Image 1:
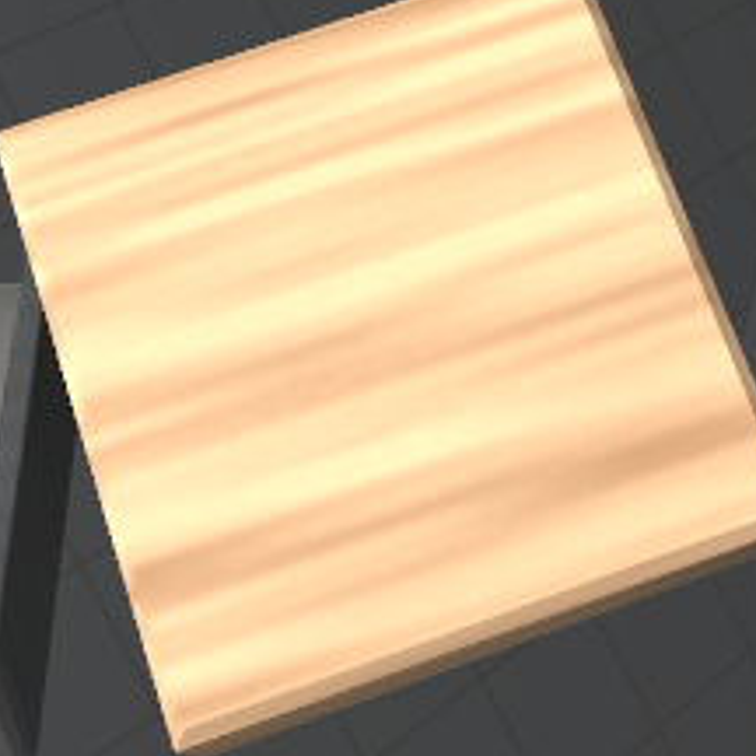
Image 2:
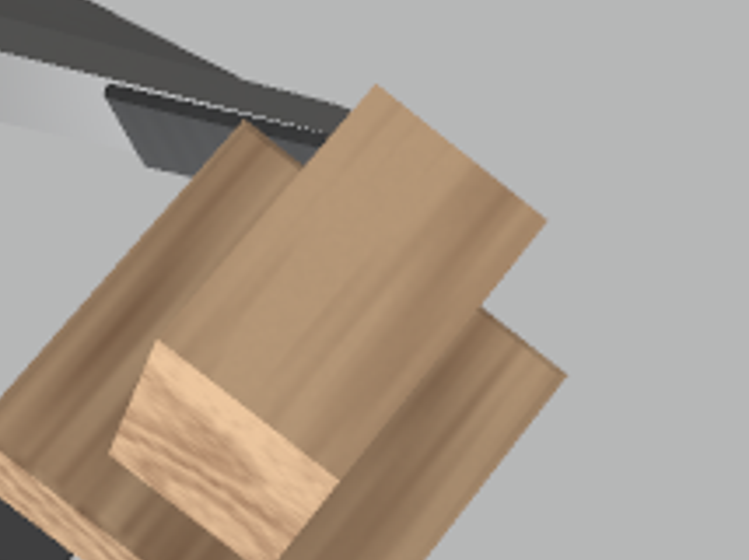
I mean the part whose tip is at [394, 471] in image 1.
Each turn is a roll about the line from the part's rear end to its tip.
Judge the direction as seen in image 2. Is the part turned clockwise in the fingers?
Yes
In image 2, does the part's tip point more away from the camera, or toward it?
Toward
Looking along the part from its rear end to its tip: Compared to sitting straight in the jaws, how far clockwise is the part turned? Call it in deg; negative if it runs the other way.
-19.4
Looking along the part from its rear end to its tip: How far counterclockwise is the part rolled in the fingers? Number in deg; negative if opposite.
19.4
